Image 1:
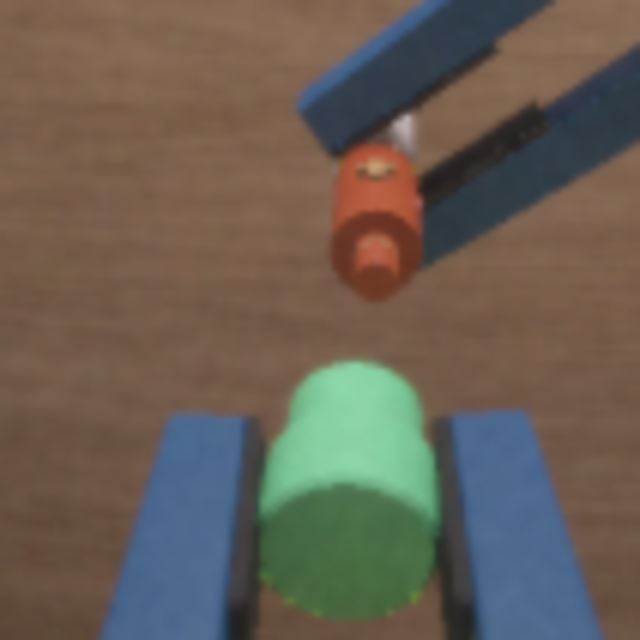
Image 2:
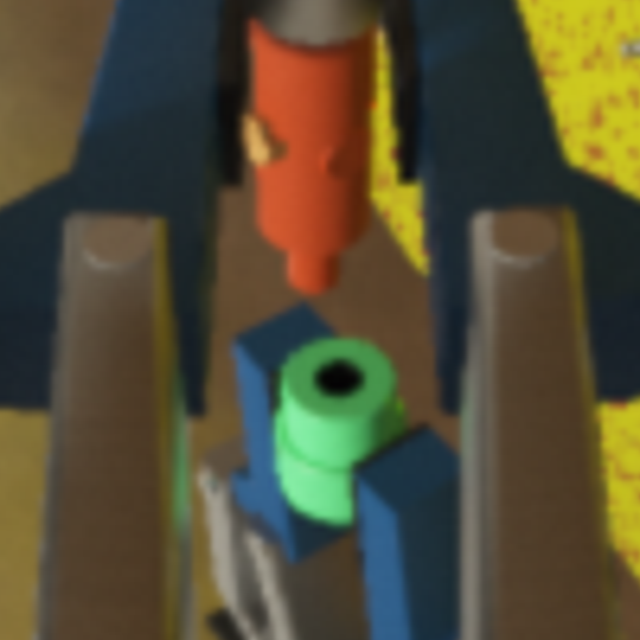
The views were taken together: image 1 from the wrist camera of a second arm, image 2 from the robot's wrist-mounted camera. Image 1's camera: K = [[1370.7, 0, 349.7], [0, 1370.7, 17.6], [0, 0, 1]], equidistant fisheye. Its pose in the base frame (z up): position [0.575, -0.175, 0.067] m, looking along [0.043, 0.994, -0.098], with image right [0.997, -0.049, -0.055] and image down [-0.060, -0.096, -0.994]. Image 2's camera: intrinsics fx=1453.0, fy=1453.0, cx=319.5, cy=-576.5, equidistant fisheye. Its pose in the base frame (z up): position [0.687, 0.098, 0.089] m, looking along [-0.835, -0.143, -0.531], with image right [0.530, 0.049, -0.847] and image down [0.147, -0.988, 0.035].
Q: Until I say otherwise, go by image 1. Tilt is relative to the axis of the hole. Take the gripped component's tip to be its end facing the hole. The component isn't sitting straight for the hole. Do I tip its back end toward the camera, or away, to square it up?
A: Toward
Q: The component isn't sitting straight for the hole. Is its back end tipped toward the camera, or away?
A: Away
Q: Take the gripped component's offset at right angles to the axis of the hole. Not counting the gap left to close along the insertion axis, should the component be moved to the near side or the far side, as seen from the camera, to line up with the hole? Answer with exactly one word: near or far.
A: far
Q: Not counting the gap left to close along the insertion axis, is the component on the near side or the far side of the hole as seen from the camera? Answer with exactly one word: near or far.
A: near
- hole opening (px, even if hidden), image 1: (355, 418)
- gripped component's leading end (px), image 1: (375, 282)
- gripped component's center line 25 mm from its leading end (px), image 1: (376, 214)
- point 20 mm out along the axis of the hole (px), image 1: (361, 331)
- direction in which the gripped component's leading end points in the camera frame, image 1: [-0.02, 0.20, -0.98]
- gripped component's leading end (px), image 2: (314, 275)
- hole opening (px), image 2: (339, 378)
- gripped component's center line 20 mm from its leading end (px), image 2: (315, 150)
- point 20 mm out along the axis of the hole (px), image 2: (334, 284)
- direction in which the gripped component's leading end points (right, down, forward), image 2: [-0.01, 0.97, 0.25]
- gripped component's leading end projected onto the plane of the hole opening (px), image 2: (322, 400)
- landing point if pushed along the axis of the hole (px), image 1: (370, 389)
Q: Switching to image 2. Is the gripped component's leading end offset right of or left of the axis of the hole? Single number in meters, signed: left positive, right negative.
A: 0.0021
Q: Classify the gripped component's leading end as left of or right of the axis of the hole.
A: left
